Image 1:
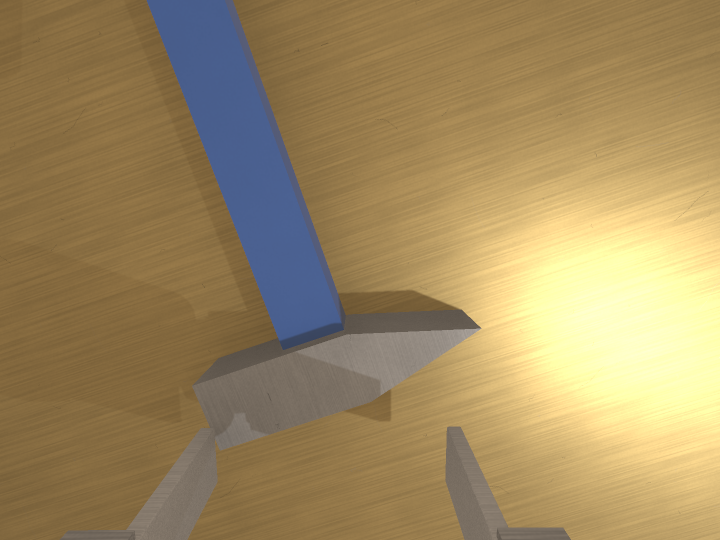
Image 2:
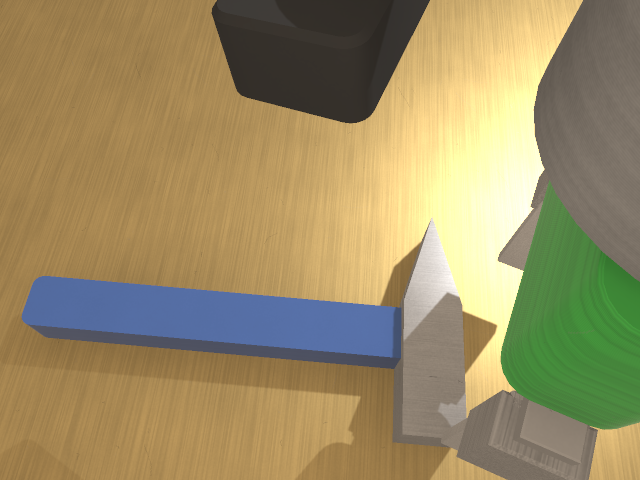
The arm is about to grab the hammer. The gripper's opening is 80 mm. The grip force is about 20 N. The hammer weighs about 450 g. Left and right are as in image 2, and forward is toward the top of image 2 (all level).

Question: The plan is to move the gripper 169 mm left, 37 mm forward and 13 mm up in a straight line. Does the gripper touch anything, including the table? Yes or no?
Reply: No
